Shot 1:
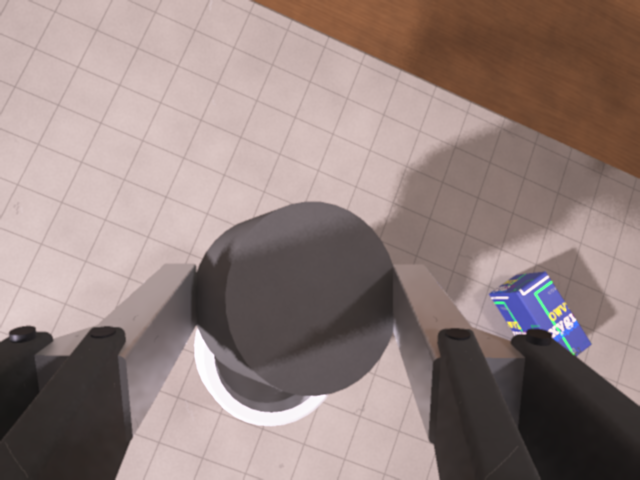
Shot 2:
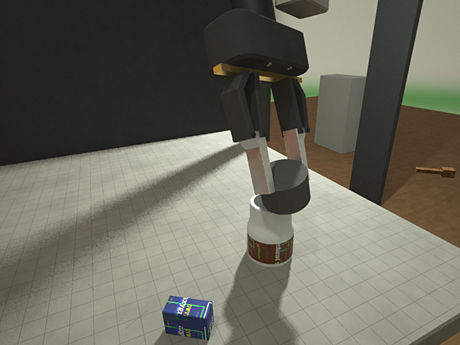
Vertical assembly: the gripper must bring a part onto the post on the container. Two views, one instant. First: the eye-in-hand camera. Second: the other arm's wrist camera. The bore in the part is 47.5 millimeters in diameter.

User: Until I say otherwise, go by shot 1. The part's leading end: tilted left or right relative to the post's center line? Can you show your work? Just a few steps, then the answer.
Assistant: Leading end at (272, 296)
30 mm back along its center line: (315, 296)
If it were straight, that would be at (282, 294)
The difference has a component of 33.7 px right
At about 3.79 px/mm, that's 33.7 / 3.79 = 8.9 mm
Its tail end leans asin(8.9 / 30) = 17° that way, so its leading end points left
So: left
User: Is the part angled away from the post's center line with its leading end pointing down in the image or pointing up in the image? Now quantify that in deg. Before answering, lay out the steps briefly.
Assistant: Leading end at (272, 296)
30 mm back along its center line: (315, 296)
If it were straight, that would be at (282, 294)
The difference has a component of 2.4 px down in the image
At about 3.84 px/mm, that's 2.4 / 3.84 = 0.6 mm
Its tail end leans asin(0.6 / 30) = 1° that way, so its leading end points up in the image
So: up, 1 degree
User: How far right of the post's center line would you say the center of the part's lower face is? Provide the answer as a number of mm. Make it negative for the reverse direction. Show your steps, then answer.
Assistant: Leading end at (272, 296), post at (273, 352)
Gap along the axis ≈ 10.1 mm
Pushed straight on, it lands at (269, 297)
Its miss has a component of 4.5 px left
Scale that way ≈ 3.03 px/mm
Offset = 4.5 / 3.03 = 1.5 mm
So: -1.5
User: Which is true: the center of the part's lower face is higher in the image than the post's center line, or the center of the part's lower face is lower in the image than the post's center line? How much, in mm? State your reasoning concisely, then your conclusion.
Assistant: Leading end at (272, 296), post at (273, 352)
Gap along the axis ≈ 10.1 mm
Pushed straight on, it lands at (269, 297)
Its miss has a component of 55.0 px up in the image
Scale that way ≈ 3.07 px/mm
Offset = 55.0 / 3.07 = 17.9 mm
So: higher, 17.9 mm
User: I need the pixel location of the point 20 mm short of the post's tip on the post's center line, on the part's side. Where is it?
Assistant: (279, 357)
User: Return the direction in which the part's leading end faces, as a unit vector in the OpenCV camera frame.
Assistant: [-0.45, 0.10, 0.89]
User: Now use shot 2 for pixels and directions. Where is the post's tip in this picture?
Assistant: (271, 201)
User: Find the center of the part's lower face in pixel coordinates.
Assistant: (285, 197)
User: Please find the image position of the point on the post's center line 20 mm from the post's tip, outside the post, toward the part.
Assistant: (271, 184)
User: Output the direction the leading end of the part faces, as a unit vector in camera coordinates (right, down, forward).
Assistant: [0.25, 0.79, 0.57]
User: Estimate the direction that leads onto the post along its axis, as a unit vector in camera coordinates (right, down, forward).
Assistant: [0.03, 0.91, 0.40]
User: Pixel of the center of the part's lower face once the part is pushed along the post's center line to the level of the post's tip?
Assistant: (285, 205)
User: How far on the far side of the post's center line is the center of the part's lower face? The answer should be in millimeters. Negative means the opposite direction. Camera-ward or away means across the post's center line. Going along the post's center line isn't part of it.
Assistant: -8.7
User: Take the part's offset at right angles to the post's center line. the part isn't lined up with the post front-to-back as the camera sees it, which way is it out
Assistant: forward, toward the camera
